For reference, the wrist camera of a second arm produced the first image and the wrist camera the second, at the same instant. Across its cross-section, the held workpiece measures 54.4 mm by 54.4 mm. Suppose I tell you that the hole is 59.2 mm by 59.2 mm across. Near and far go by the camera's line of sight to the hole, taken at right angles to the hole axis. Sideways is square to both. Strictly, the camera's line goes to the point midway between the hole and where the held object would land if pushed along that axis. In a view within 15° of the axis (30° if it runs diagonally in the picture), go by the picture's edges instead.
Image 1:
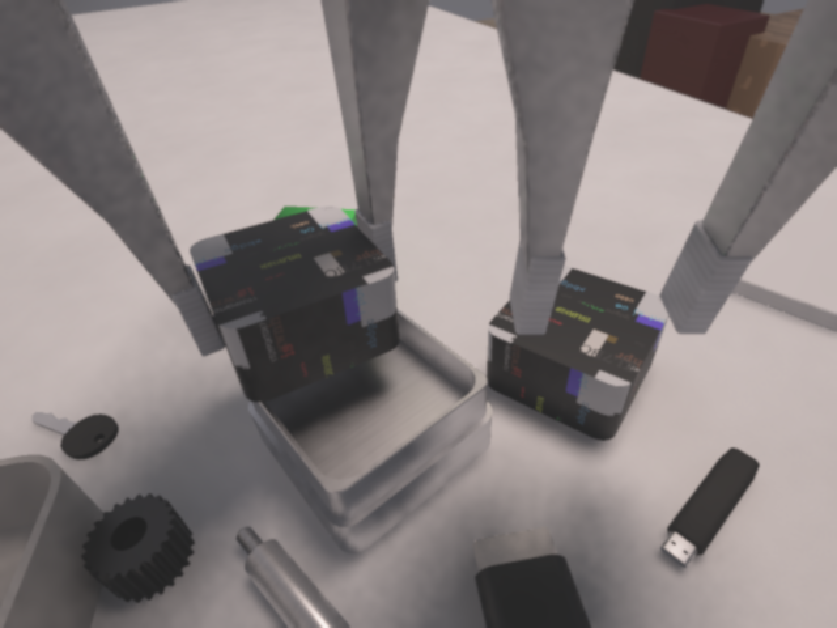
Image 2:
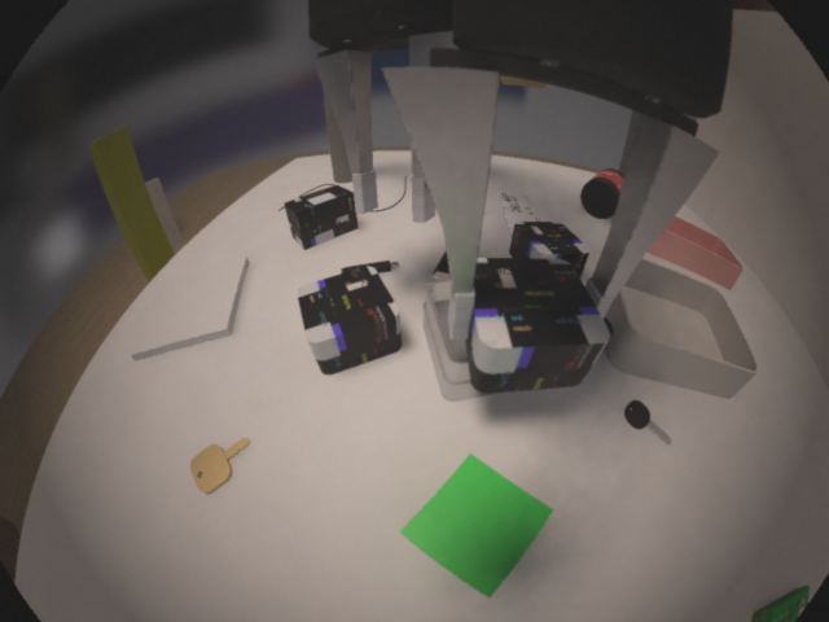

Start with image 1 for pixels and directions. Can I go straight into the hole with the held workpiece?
No. Twist the held workpiece 10.5° anticlockwise, as seen from its rear end. Shift the held workpiece 15.0 mm to the right and 25.3 mm toward the viewer. Then guide it straight in.
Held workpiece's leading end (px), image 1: (304, 327)
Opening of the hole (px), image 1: (361, 377)
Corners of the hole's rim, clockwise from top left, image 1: (243, 373), (380, 298), (486, 380), (335, 491)
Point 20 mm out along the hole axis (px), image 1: (353, 333)
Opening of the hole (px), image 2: (490, 310)
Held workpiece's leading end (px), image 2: (520, 342)
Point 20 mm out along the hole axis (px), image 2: (496, 282)
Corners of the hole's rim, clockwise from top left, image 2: (428, 283), (516, 274), (559, 342), (453, 361)
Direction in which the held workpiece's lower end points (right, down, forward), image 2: [0.04, 0.68, 0.73]
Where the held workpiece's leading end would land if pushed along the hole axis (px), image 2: (517, 349)
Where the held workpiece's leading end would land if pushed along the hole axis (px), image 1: (308, 339)
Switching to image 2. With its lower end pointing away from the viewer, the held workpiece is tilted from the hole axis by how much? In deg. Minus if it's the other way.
1.2
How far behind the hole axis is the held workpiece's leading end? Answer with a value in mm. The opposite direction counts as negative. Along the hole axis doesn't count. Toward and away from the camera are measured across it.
-22.0
